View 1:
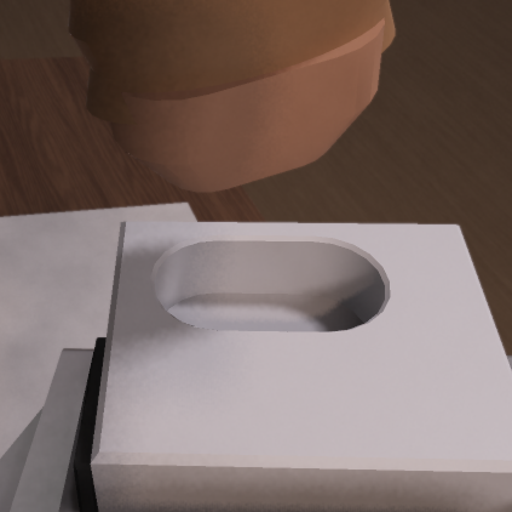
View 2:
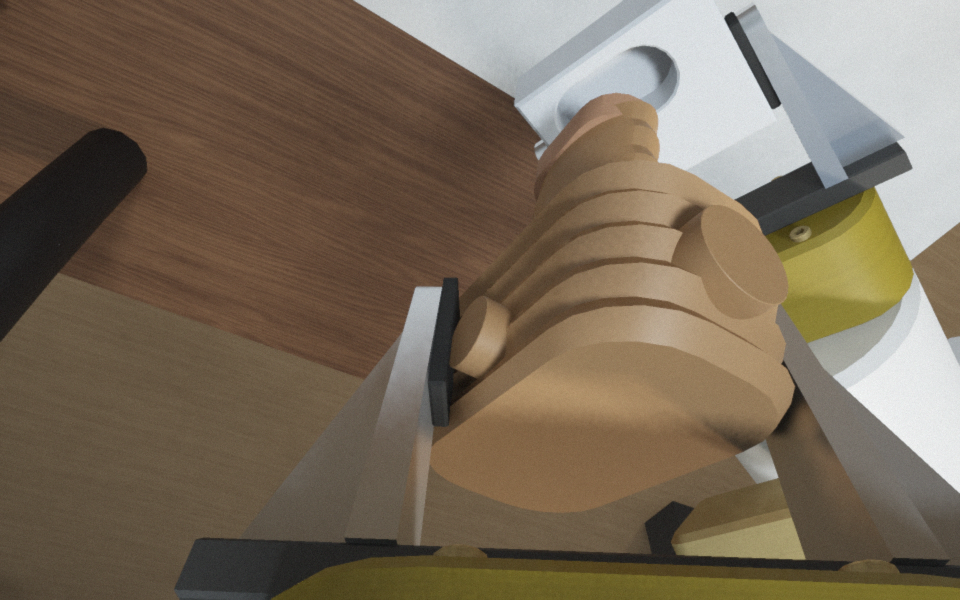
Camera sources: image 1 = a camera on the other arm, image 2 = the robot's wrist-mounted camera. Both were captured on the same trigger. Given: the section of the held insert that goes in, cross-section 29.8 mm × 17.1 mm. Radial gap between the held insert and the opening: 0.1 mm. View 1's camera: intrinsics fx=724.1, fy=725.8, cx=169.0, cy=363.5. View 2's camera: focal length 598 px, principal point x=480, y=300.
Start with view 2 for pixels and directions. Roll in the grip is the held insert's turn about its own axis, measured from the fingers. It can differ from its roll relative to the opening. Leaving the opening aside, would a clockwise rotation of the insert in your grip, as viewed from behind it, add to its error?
Yes

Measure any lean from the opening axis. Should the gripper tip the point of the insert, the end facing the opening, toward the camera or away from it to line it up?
Away from it

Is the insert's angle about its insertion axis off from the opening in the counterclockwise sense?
Yes.

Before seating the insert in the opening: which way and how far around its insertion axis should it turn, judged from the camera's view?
clockwise 20°

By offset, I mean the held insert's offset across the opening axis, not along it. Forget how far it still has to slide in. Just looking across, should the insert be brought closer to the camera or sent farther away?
farther away

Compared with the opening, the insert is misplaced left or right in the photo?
Left

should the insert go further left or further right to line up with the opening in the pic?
further right

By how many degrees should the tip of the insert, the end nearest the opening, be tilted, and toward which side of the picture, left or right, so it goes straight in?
4° to the left
